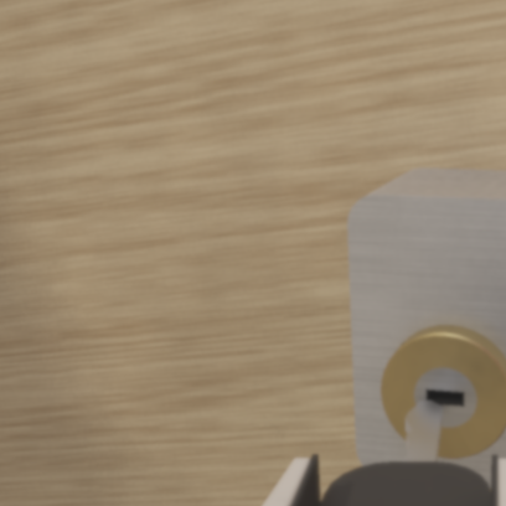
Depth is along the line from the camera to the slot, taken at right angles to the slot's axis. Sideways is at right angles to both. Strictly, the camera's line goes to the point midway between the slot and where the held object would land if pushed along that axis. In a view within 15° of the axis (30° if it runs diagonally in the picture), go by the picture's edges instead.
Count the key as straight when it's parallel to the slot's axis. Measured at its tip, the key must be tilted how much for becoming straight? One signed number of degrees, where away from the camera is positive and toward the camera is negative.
-5°

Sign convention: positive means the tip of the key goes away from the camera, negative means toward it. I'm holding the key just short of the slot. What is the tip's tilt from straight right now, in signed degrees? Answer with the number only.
5

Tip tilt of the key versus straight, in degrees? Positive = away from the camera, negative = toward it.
+5°

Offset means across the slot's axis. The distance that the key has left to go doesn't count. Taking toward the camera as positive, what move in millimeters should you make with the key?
3.9 mm

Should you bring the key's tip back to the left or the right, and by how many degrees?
The right, 9°

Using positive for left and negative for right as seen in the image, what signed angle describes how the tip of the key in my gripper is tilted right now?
9°

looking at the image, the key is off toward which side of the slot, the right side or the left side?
the left side

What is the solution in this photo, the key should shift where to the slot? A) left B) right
B

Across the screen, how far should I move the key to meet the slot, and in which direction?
2.7 mm to the right
